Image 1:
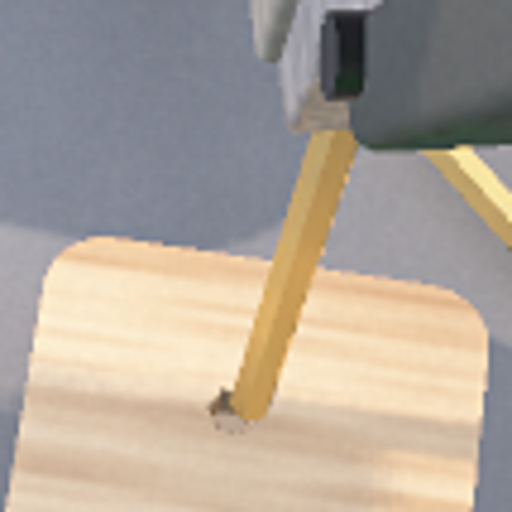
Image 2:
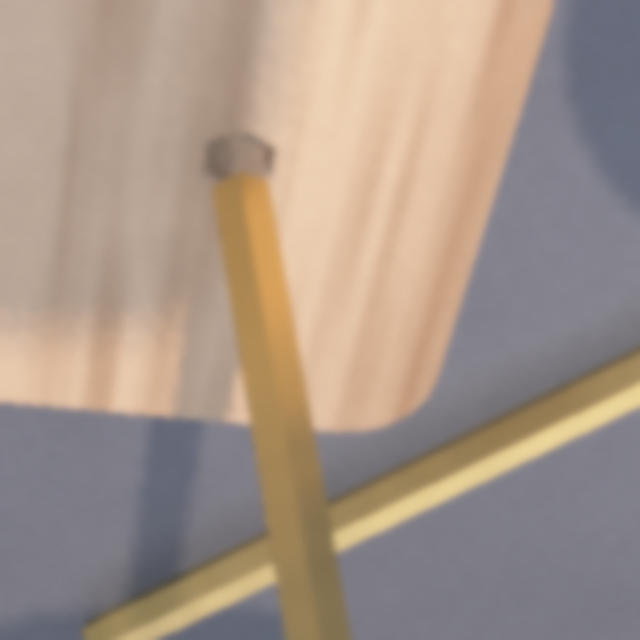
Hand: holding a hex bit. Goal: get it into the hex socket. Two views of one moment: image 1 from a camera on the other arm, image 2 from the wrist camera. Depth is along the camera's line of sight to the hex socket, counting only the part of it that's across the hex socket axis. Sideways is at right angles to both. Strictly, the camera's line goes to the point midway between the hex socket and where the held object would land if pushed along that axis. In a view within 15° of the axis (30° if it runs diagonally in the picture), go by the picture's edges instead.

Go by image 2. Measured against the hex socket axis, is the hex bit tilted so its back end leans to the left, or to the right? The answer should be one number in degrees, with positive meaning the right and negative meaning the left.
5

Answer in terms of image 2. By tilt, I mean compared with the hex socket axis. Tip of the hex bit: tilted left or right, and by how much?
Left by 5°

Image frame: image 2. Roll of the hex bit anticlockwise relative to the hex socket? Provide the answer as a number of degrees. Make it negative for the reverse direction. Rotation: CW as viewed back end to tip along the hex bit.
13

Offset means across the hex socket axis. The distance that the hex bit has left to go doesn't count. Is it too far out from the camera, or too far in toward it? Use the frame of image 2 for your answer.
Too far out from the camera, 1 mm.

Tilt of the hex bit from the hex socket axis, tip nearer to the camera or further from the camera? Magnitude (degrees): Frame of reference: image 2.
nearer, 1 degree

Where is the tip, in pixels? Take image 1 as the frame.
(250, 404)

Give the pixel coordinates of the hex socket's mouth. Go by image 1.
(234, 410)

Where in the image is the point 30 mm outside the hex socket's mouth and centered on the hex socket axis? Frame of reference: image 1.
(292, 241)

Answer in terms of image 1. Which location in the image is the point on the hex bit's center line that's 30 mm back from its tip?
(314, 205)

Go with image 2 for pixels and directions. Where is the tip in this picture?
(241, 193)

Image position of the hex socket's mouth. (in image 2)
(240, 162)

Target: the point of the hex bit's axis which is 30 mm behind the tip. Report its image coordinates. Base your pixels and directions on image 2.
(311, 596)

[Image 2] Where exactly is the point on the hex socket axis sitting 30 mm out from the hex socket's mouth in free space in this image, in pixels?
(263, 562)

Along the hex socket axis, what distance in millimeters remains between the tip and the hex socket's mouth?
1 mm

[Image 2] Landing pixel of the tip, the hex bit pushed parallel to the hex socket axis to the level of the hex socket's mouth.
(240, 179)

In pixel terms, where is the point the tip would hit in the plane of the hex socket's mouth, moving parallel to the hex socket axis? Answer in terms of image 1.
(247, 410)
